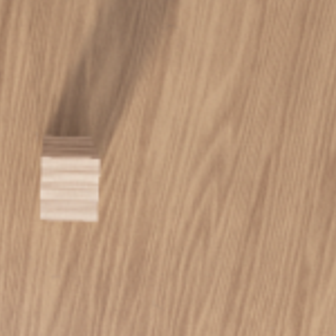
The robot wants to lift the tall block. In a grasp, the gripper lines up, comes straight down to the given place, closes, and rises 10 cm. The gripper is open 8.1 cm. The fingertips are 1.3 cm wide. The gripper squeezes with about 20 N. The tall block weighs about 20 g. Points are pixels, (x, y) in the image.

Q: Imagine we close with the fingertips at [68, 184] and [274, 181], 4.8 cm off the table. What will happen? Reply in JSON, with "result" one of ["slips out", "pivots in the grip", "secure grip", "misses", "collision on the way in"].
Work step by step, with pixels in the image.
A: Way in: a finger hits the tall block at [66, 178].
Answer: {"result": "collision on the way in"}
